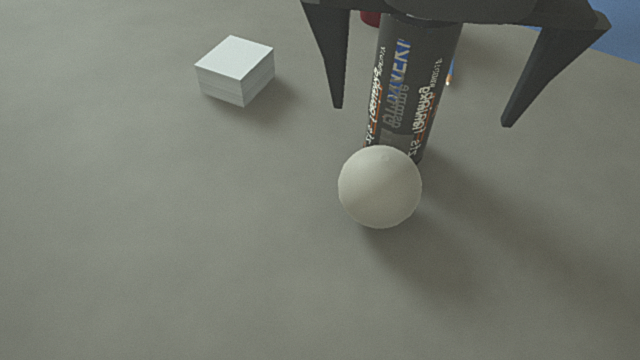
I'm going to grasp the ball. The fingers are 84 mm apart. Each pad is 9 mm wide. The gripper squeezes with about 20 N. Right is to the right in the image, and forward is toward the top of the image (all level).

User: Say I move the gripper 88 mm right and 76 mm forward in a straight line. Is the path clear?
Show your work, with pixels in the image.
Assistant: Path of the gripper's tip: (420, 113) to (534, 40)
Height above the table: 112 mm to 112 mm
After 73 mm, a finger hits the can at (424, 19).
Answer: No
